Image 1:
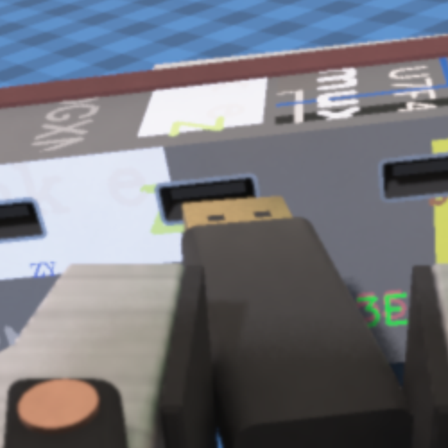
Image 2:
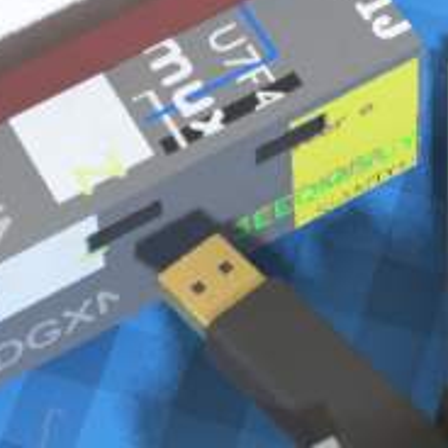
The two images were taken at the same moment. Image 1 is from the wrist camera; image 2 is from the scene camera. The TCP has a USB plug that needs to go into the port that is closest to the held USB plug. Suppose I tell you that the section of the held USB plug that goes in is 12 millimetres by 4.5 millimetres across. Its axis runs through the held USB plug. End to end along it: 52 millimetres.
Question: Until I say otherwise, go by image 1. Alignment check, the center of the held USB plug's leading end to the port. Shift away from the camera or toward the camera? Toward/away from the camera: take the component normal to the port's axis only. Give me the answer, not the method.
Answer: Away

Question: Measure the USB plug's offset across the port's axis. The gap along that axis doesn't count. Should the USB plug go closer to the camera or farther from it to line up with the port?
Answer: Farther

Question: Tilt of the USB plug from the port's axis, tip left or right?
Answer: Left

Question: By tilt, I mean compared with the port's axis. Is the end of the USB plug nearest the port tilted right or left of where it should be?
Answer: left

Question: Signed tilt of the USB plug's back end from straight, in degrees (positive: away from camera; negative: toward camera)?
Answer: -7°

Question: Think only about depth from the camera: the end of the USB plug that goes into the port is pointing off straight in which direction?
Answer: Away from the camera

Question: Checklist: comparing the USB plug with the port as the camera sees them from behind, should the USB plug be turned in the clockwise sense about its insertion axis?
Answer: No

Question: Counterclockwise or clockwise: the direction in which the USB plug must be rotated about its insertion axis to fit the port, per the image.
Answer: counterclockwise

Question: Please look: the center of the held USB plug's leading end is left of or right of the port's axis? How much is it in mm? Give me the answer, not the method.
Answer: Right, 3 mm

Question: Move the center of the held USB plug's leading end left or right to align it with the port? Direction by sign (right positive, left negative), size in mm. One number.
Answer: -3
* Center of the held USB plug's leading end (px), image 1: x=233, y=217
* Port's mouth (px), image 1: x=208, y=199
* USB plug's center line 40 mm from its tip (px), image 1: x=296, y=384
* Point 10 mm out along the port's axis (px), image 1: x=201, y=235
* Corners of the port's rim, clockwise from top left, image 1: x=157, y=187, x=253, y=176, x=258, y=212, x=165, y=222
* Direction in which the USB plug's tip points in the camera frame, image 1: [-0.20, -0.56, 0.80]
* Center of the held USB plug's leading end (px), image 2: x=186, y=262
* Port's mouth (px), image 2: x=125, y=225
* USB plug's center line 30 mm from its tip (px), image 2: x=325, y=396
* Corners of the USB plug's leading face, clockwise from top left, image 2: x=155, y=275, x=216, y=231, x=217, y=249, x=156, y=293
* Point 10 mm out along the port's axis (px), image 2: x=157, y=277
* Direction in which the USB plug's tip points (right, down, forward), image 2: [-0.64, -0.51, 0.57]
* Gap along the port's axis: 11 mm
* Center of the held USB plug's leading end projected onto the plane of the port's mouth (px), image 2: x=149, y=203
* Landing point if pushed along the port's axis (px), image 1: x=239, y=177

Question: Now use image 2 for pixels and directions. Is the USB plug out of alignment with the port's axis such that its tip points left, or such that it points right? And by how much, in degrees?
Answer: Left, 13°

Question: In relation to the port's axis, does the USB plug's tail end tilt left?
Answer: No
